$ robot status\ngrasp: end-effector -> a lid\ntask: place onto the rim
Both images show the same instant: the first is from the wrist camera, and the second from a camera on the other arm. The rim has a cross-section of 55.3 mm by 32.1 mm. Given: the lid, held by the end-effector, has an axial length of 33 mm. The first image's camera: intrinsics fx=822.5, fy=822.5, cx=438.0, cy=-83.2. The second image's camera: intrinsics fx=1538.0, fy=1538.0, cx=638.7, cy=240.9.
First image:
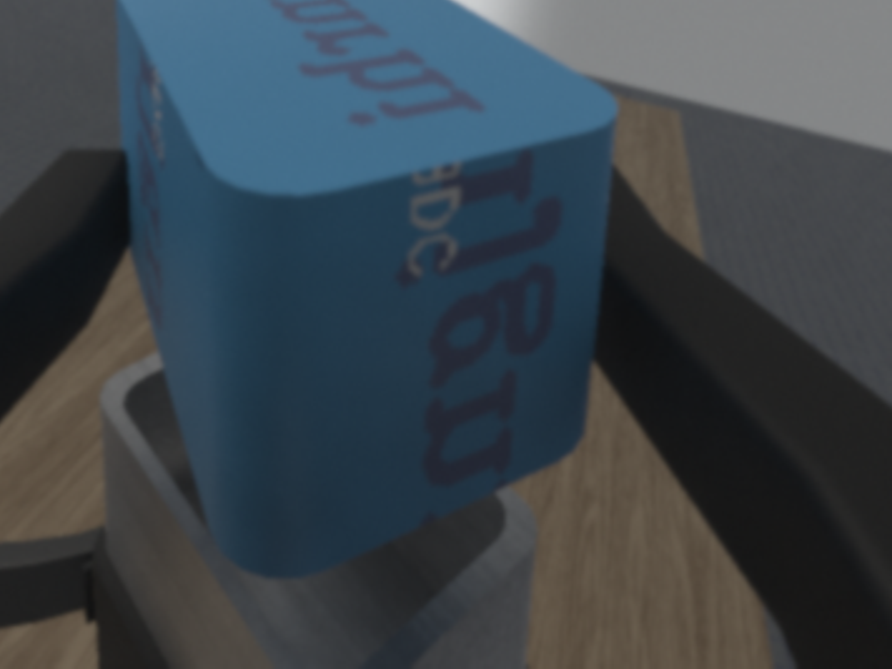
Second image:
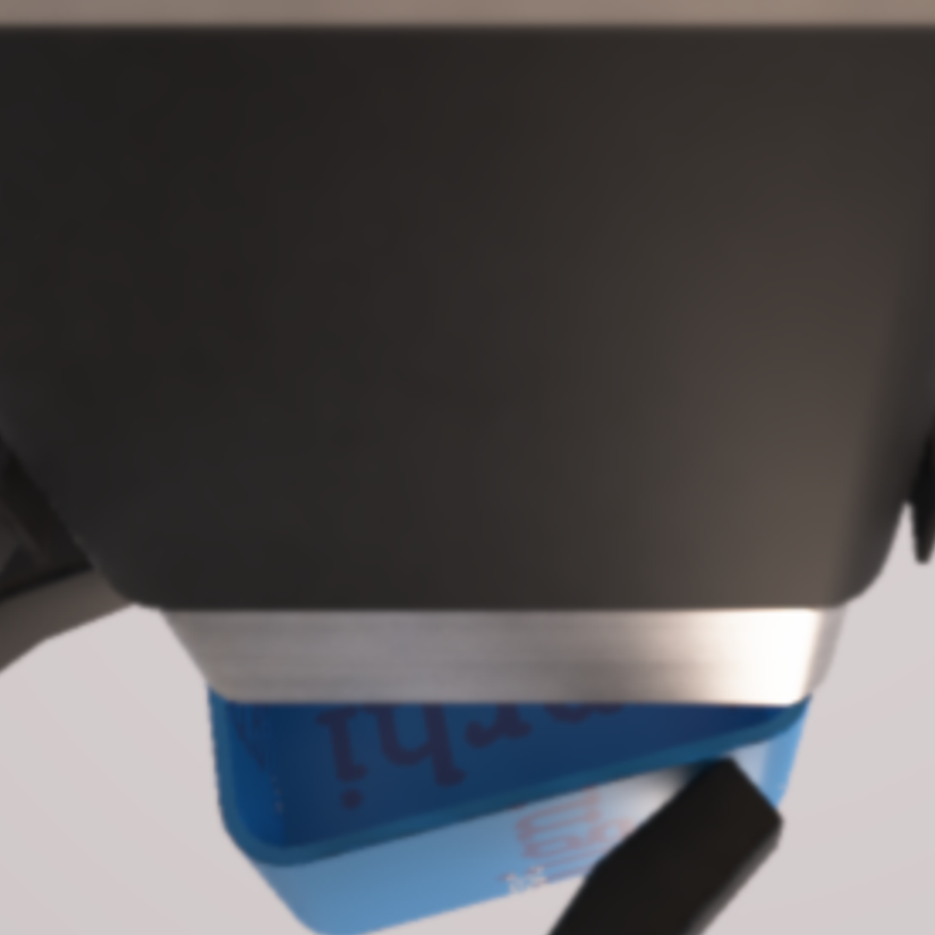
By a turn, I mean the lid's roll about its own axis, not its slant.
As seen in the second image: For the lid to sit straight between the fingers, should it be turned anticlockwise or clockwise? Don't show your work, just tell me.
Anticlockwise
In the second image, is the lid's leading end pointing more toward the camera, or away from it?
Toward
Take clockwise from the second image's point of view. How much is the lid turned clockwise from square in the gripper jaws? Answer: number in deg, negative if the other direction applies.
25
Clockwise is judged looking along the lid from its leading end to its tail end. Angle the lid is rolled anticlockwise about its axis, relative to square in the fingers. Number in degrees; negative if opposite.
-25
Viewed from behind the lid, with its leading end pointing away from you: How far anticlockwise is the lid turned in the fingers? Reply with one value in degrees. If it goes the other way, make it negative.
25
